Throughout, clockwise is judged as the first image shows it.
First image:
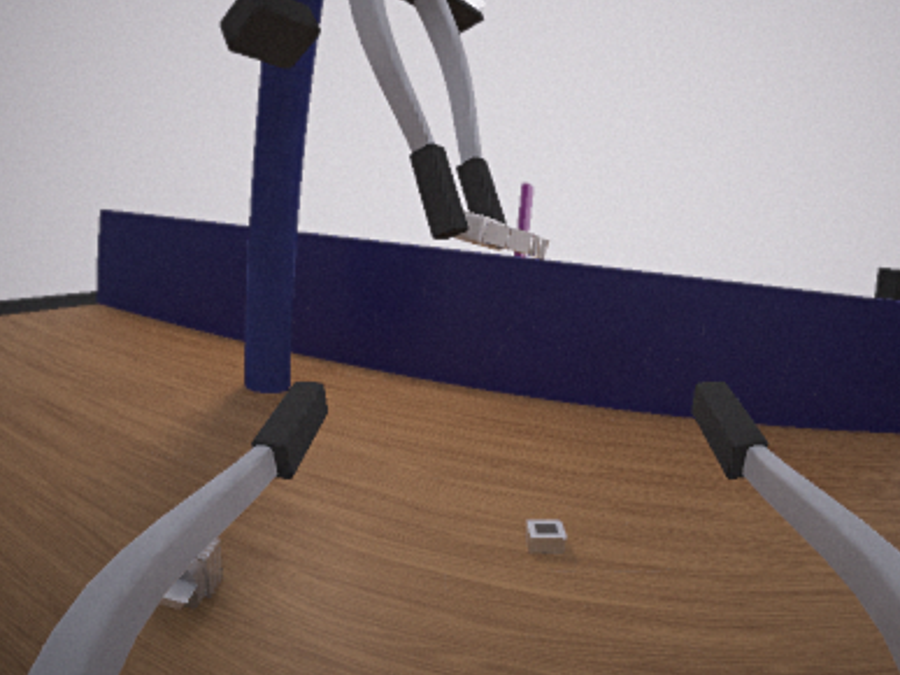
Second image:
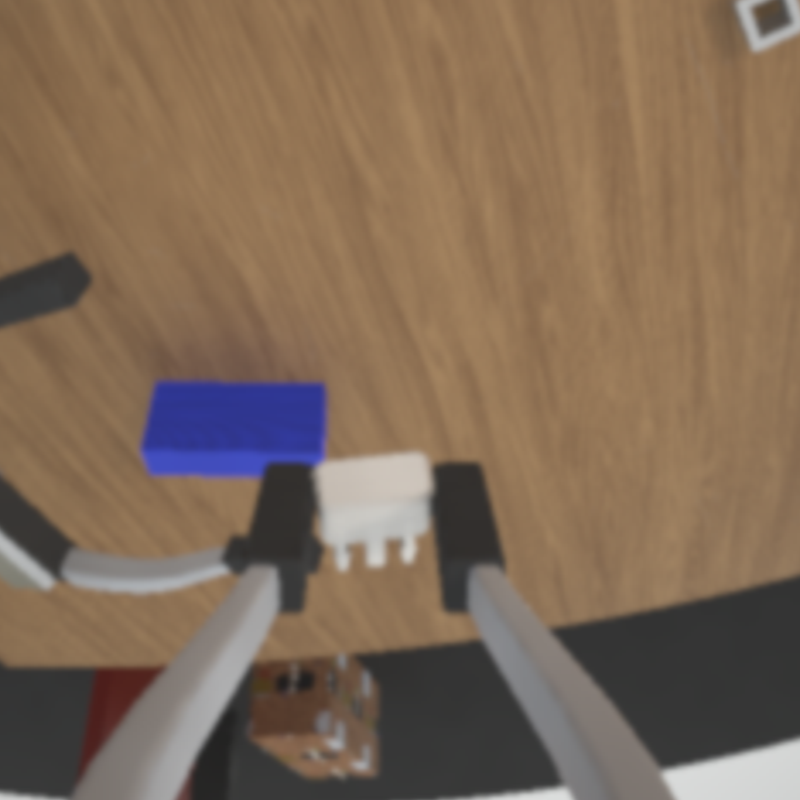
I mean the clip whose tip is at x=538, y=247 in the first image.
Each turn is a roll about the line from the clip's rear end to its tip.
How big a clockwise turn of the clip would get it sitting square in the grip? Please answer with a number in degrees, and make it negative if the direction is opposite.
-7
